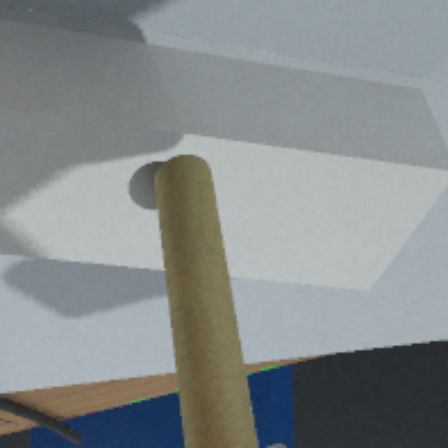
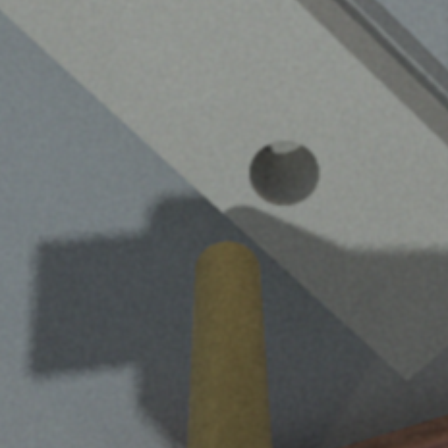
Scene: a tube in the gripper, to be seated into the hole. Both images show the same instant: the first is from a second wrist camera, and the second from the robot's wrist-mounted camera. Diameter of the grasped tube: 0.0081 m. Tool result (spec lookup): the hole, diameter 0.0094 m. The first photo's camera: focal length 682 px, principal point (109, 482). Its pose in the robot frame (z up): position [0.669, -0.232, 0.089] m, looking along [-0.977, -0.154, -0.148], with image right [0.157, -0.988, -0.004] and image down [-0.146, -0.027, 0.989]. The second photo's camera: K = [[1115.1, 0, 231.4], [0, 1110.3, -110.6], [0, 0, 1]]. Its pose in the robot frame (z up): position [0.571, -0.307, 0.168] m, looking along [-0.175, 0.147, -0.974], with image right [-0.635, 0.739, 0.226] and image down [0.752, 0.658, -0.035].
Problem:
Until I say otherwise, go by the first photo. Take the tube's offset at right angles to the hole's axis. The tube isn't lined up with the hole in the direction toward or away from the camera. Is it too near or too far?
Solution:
Too near
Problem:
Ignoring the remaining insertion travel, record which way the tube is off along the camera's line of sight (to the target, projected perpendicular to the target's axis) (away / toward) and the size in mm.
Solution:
Toward, 9.9 mm
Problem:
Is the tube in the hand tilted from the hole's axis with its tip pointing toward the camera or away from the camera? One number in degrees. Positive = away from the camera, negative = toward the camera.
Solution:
0
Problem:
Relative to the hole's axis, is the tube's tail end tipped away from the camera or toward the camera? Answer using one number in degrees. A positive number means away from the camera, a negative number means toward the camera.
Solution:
0
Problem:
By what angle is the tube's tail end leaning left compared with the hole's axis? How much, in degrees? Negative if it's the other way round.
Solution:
1
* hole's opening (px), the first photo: (157, 186)
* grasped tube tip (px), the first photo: (183, 179)
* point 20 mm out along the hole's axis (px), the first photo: (169, 278)
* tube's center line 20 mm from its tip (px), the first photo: (198, 287)
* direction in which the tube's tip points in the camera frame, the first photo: [-0.05, -0.89, 0.45]
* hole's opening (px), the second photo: (284, 173)
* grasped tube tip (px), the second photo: (227, 271)
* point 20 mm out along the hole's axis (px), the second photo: (291, 251)
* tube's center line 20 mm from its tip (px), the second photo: (228, 371)
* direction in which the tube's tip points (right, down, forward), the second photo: [-0.01, -0.20, 0.98]
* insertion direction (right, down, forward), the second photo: [0.00, -0.20, 0.98]
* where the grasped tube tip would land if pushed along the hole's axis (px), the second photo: (228, 225)
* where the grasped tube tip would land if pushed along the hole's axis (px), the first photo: (174, 126)
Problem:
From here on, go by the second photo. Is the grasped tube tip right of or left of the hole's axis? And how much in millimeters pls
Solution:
left, 7.7 mm
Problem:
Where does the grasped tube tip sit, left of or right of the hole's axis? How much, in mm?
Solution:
left, 7.7 mm
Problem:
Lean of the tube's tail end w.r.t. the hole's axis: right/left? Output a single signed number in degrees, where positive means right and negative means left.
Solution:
1
